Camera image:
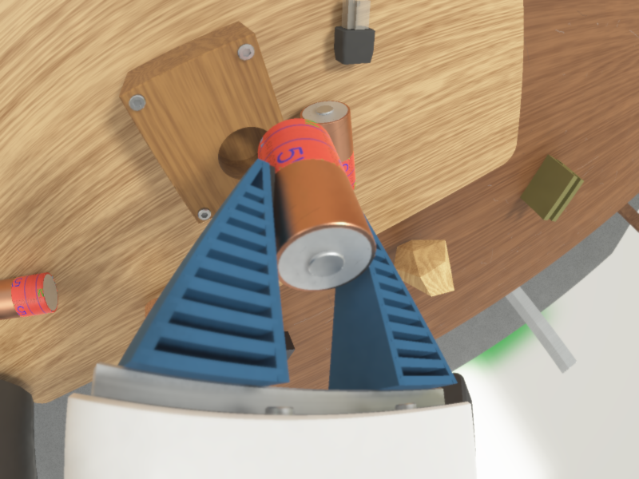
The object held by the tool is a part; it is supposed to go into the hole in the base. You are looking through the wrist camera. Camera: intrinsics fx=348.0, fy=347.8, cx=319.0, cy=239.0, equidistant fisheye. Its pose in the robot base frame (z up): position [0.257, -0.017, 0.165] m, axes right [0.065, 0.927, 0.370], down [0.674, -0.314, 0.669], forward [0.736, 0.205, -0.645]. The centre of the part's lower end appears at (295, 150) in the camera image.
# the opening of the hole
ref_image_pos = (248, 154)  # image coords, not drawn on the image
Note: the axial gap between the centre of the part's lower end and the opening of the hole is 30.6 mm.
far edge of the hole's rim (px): (260, 175)
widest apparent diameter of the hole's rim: 61 px
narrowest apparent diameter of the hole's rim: 51 px
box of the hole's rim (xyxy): [218, 126, 277, 179]
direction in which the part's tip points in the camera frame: [-0.20, -0.73, 0.66]
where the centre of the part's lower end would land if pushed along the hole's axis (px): (271, 116)
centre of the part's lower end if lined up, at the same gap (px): (266, 194)
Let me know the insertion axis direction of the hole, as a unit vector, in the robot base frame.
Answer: [0.00, 0.00, -1.00]
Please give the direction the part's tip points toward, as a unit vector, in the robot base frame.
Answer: [-0.02, 0.18, -0.98]
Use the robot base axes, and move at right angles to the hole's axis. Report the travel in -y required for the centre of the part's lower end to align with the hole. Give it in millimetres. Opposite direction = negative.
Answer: 13.2
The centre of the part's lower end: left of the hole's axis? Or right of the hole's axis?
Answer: right
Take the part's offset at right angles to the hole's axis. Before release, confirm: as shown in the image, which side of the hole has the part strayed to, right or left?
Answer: Right
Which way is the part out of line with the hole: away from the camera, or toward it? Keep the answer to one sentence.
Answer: It is out of line toward the camera.
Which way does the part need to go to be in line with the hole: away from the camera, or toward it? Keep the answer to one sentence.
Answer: It needs to go away from the camera.
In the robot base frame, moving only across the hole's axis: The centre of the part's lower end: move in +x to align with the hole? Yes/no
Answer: yes
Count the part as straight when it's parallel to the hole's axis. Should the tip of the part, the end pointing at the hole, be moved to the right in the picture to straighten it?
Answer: No
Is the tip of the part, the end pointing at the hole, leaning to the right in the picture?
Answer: Yes
